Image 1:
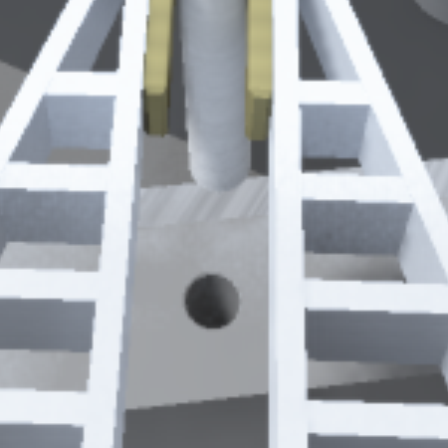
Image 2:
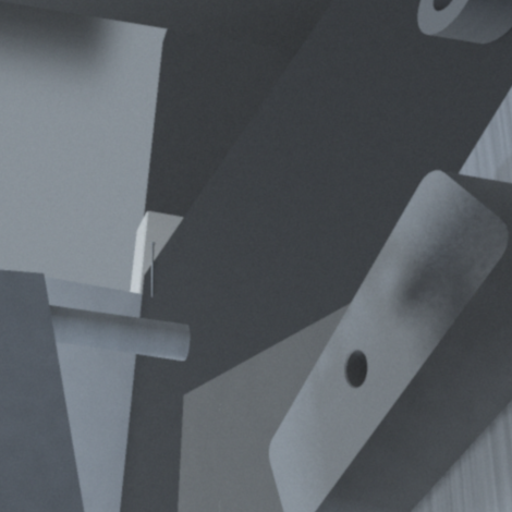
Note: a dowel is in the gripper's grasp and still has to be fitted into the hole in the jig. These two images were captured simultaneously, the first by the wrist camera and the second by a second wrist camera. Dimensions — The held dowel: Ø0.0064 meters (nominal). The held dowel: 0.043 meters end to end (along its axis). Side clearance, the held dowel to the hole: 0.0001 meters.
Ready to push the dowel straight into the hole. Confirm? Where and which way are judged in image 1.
No. Tilt the dowel's tail end 3° to the right, pivoting on its leading end. Move the dowel 0.1 cm away from the viewer. Then guide it straight in.
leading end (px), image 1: (220,163)
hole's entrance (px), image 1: (212,300)
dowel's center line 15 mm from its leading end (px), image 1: (216,76)
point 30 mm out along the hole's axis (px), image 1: (219,157)
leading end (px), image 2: (185,342)
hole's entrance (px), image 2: (355,368)
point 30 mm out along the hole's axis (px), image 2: (188,338)
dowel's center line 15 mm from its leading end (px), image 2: (101,330)
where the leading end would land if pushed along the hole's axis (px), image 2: (357,373)
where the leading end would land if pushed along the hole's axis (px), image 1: (213,310)
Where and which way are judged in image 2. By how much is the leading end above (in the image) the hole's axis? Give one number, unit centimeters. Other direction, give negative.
-0.1
